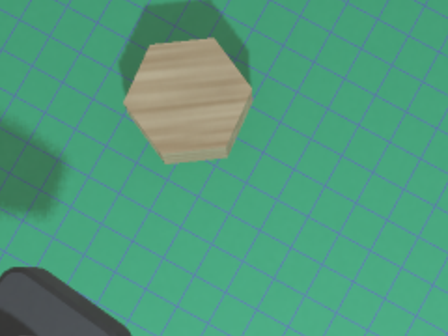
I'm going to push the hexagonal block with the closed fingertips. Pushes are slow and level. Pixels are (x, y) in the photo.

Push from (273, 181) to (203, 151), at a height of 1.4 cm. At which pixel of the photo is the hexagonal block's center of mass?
(189, 102)

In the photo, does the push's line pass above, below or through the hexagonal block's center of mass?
Below it

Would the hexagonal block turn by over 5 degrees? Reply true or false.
true
